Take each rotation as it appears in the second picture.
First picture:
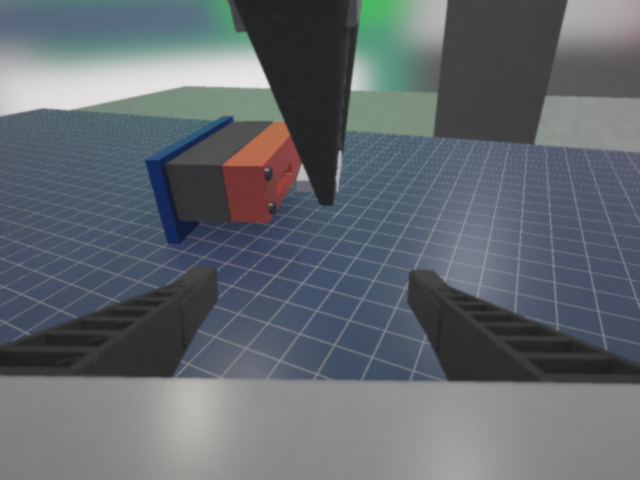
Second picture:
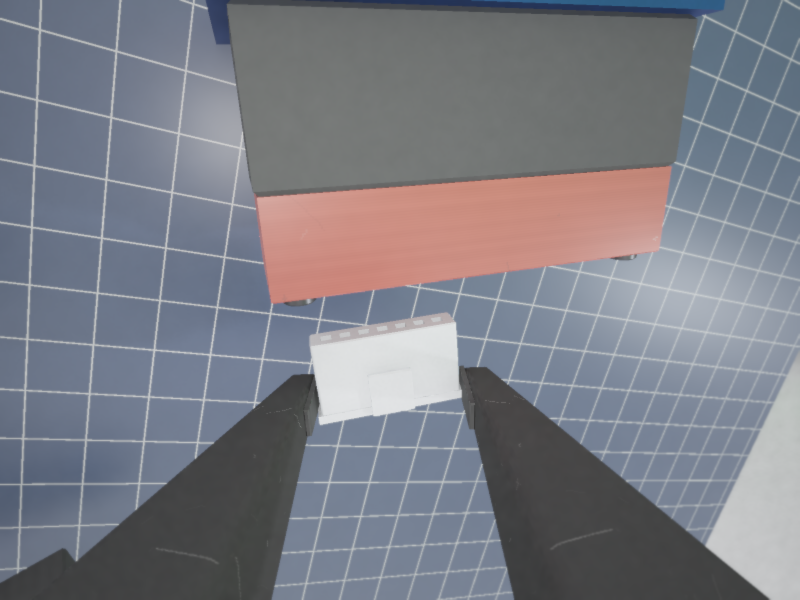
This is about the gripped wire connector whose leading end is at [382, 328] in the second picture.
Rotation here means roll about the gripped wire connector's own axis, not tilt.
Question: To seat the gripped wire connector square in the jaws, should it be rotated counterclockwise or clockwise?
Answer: Clockwise
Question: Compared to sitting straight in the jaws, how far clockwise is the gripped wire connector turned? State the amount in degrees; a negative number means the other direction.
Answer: -10
